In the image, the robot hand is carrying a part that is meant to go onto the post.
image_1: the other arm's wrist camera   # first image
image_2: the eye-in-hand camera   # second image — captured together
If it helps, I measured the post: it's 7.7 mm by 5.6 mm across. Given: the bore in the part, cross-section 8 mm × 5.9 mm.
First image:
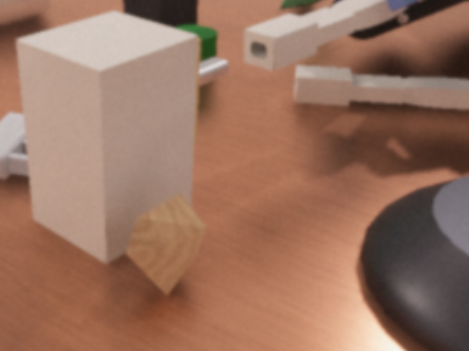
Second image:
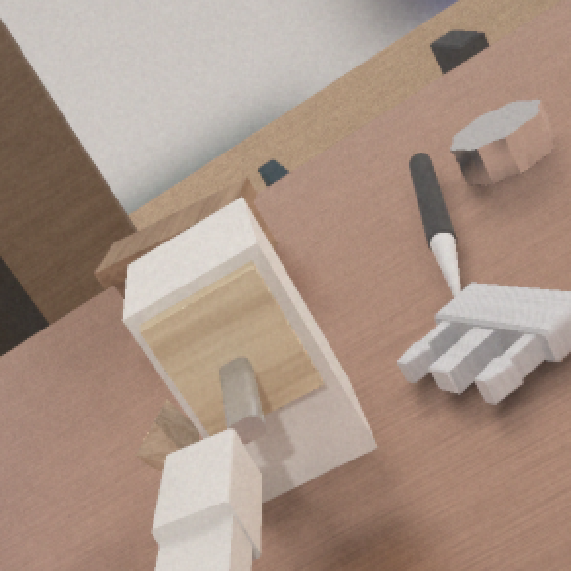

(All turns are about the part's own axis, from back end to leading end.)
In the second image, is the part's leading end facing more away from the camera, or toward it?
Away
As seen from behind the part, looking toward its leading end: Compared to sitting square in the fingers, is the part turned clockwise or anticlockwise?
Anticlockwise
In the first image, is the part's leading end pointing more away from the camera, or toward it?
Toward
